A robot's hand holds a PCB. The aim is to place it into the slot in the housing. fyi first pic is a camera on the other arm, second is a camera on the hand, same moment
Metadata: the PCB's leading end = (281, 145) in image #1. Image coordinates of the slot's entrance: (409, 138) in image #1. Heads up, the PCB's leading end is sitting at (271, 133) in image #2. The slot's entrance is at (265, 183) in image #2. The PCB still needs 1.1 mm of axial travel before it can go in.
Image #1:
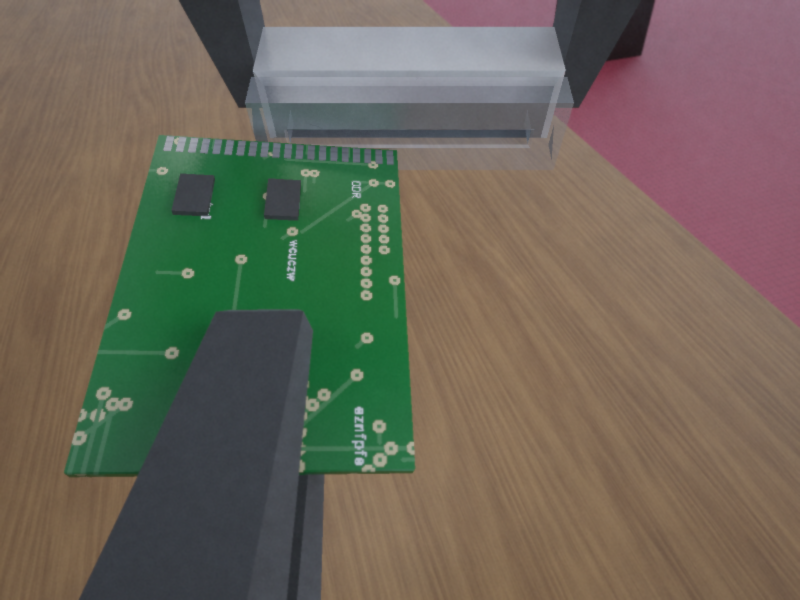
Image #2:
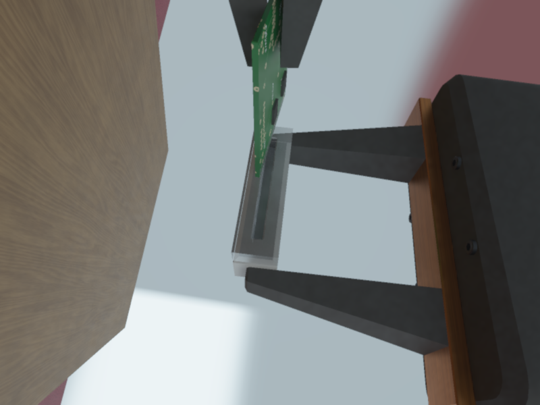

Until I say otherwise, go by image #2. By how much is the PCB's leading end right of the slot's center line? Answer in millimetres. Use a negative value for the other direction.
1.4
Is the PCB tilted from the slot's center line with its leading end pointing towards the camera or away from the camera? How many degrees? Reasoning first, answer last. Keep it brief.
Leading end at (271, 133)
50 mm back along its center line: (275, 16)
If it were straight, that would be at (276, 11)
The difference has a component of 5.1 px towards the camera
At about 2.22 px/mm, that's 5.1 / 2.22 = 2.3 mm
Its rear end leans asin(2.3 / 50) = 3° that way, so its leading end points away from the camera
=> Away, 3°
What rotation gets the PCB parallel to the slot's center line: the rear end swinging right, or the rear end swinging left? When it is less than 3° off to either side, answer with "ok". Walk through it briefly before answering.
Leading end at (271, 133)
50 mm back along its center line: (275, 16)
If it were straight, that would be at (276, 11)
The difference has a component of 1.3 px left
At about 3.69 px/mm, that's 1.3 / 3.69 = 0.4 mm
Its rear end leans asin(0.4 / 50) = 0° that way
=> ok
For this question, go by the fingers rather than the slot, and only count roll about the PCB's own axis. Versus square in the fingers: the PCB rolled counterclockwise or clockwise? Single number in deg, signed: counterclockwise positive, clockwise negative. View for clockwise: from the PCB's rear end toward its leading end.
-13
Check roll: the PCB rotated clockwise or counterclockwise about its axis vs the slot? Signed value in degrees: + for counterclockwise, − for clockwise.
-7
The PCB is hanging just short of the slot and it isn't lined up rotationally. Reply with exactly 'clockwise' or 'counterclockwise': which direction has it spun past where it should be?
clockwise
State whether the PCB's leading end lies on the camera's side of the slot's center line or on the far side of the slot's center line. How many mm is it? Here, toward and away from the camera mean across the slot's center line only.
Far side, 22.7 mm
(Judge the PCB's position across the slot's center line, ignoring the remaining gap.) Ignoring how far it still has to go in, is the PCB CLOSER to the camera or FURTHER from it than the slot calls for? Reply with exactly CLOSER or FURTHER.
FURTHER
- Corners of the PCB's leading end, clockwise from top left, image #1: (160, 134), (396, 149), (395, 156), (162, 141)
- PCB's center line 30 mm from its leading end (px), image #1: (266, 284)
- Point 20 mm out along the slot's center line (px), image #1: (409, 224)
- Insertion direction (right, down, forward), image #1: [0.00, -0.84, 0.55]
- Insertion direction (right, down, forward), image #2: [-0.03, 0.52, 0.86]
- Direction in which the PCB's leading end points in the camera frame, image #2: [-0.03, 0.48, 0.88]
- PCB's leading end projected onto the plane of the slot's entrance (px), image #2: (271, 135)
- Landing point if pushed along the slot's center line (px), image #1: (282, 141)
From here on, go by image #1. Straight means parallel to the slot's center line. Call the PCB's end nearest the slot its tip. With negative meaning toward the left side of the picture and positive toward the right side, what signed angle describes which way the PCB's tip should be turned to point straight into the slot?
+3°
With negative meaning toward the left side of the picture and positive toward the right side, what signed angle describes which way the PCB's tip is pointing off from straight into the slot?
-3°
